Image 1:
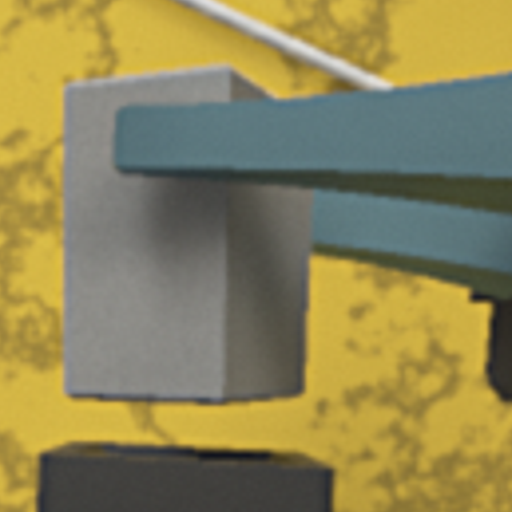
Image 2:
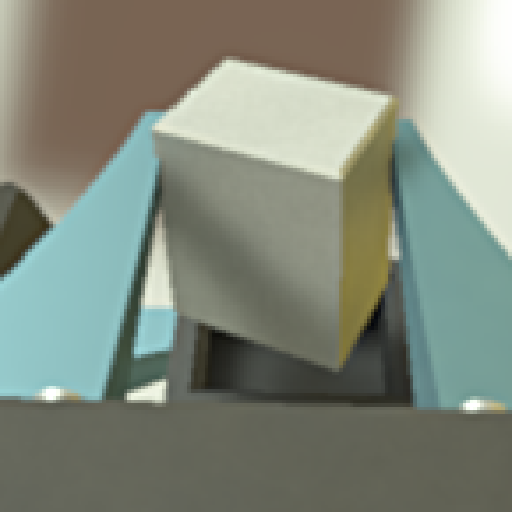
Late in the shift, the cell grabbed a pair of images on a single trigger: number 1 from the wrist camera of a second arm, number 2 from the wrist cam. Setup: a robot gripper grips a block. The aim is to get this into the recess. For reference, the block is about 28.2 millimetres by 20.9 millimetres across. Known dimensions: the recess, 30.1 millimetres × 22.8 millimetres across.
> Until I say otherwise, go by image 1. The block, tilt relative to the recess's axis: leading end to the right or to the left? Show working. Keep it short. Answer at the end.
Leading end at (192, 398)
30 mm back along its center line: (196, 156)
If it were straight, that would be at (204, 159)
The difference has a component of 8.1 px to the left
At about 8.04 px/mm, that's 8.1 / 8.04 = 1.0 mm
Its rear end leans asin(1.0 / 30) = 2° that way, so its leading end points to the right
So: Right

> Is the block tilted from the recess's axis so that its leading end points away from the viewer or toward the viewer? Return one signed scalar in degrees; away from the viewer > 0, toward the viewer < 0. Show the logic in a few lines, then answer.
Leading end at (192, 398)
30 mm back along its center line: (196, 156)
If it were straight, that would be at (204, 159)
The difference has a component of 2.8 px toward the viewer
At about 1.96 px/mm, that's 2.8 / 1.96 = 1.4 mm
Its rear end leans asin(1.4 / 30) = 3° that way, so its leading end points away from the viewer
So: 3

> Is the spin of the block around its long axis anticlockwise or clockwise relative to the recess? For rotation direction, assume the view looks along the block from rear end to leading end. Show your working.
Across its leading end, its midline runs from (126, 396) to (262, 401)
Matched to the recess, that would run from (117, 397) to (267, 400)
So it's rolled about 25° clockwise
So: Clockwise

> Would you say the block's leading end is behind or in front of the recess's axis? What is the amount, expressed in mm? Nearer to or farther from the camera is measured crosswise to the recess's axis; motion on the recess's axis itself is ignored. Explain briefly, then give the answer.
Image 1: leading end at (192, 398), recess at (187, 452)
Image 2: leading end at (283, 299), recess at (299, 328)
Let g be the gap along the axis, d the offset away from image 1's camera, and s the offset to the right in image 1
s ≈ 0.3 mm
In image 1 it looks 6.9 mm out along the axis: 1.0 g + 0.05 d = 6.9
In image 2 it looks -3.0 mm across the axis (right is positive): 1.0 d + 0.04 s = -3.0
Solving: g = 7.1 mm, d = -3.0 mm
So: 3.0 mm in front

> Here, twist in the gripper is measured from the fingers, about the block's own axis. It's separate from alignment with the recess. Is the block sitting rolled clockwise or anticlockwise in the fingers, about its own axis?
Clockwise
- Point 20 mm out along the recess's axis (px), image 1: (195, 299)
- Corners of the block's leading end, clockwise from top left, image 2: (238, 240), (382, 285), (335, 369), (180, 313)
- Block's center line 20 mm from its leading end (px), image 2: (280, 201)
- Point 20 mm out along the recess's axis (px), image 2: (304, 239)
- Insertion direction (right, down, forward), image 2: [-0.03, 0.83, 0.56]
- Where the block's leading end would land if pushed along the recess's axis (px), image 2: (281, 329)
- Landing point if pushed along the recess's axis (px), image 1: (189, 453)
